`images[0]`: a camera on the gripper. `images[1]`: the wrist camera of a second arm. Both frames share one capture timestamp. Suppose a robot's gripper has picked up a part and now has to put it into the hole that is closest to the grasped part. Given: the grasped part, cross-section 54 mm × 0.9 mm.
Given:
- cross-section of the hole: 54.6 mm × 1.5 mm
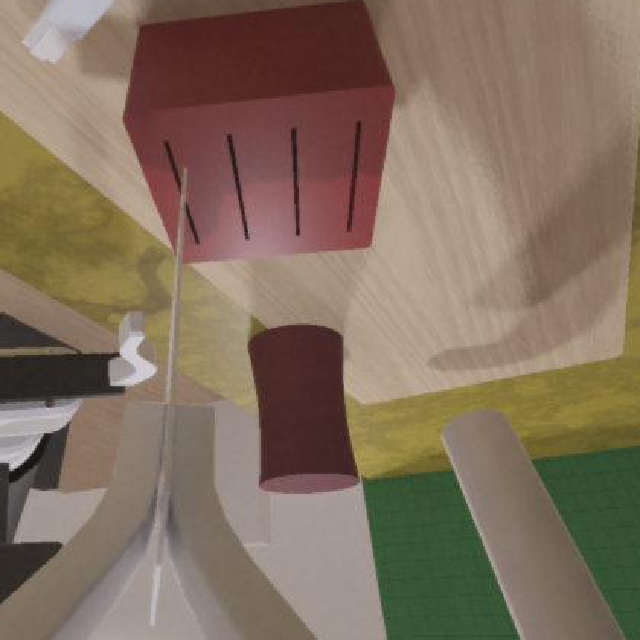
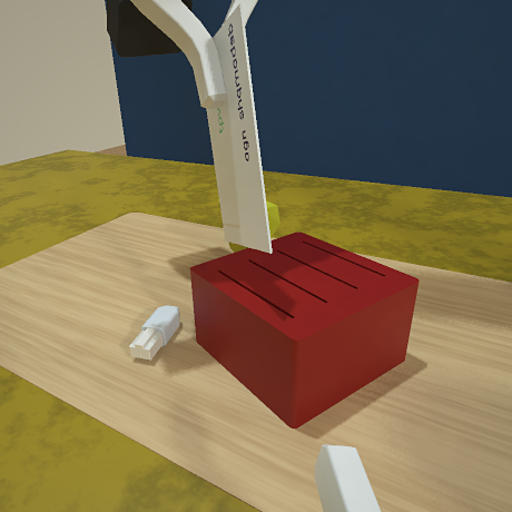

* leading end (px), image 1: (178, 242)
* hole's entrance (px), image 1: (183, 199)
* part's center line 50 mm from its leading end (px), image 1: (170, 384)
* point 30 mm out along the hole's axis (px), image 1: (179, 275)
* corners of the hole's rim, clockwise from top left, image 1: (163, 143), (168, 142), (199, 243), (195, 243)
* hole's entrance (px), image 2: (251, 291)
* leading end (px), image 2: (245, 246)
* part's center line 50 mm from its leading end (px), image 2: (229, 127)
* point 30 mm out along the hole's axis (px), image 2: (250, 228)
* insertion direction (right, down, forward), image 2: [0.05, 0.90, 0.44]
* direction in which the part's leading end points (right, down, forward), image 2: [0.14, 0.97, 0.19]
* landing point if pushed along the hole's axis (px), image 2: (246, 288)
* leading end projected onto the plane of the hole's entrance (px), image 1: (182, 191)

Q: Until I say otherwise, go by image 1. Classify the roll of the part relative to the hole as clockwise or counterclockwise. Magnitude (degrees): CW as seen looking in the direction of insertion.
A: clockwise, 15.1°

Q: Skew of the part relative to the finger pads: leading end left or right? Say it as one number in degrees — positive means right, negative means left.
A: -2.1

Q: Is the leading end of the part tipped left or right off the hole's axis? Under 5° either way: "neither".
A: neither

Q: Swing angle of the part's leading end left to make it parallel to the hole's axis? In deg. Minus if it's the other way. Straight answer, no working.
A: 0.0

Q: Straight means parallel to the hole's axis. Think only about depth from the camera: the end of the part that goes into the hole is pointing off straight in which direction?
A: Away from the camera

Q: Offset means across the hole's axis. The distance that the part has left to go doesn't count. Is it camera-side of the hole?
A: Yes.

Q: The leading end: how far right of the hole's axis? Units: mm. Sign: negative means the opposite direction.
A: -0.8

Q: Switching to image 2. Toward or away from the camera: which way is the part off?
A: Away from the camera

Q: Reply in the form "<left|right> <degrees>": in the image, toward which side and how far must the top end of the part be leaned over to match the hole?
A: right 6.3

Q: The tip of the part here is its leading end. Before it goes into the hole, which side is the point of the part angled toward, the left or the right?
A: It's angled toward the right.
